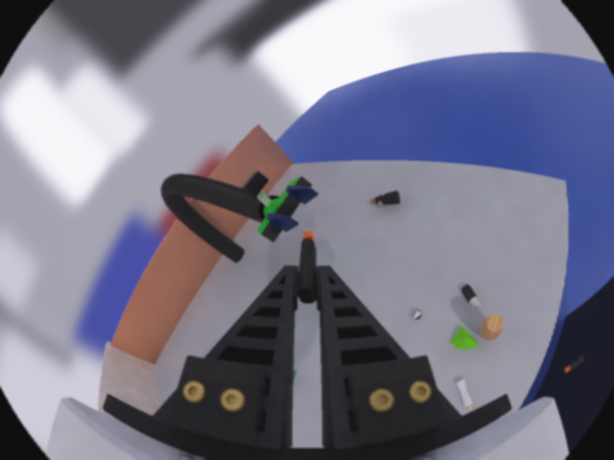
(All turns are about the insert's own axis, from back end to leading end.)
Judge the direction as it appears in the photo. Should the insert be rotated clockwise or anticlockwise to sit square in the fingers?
Clockwise

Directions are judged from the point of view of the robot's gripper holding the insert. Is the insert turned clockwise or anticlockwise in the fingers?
Anticlockwise
